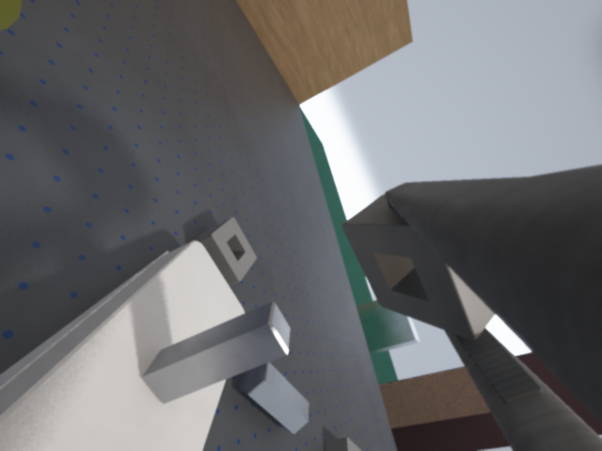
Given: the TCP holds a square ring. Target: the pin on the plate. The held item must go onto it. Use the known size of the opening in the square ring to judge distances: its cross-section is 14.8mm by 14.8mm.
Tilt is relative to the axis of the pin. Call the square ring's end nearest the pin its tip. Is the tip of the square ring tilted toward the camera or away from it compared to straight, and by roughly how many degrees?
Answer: Toward the camera, 29°
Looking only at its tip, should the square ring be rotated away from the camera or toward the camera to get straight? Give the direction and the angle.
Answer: Away from the camera, 29°
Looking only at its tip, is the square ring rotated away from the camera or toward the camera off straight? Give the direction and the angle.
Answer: Toward the camera, 29°
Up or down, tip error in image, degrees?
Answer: Down 17°
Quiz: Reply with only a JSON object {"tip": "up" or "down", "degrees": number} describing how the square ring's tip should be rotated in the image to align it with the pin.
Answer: {"tip": "up", "degrees": 17}
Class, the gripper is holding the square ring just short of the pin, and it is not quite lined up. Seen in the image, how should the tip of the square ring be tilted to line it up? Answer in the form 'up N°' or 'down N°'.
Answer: up 17°
